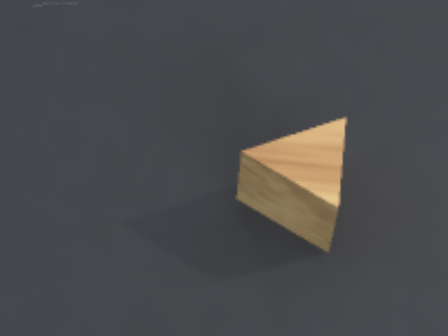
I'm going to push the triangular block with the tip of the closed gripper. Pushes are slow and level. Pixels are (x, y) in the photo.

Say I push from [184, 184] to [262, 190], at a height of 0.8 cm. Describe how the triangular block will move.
It slides along with almost no turn.
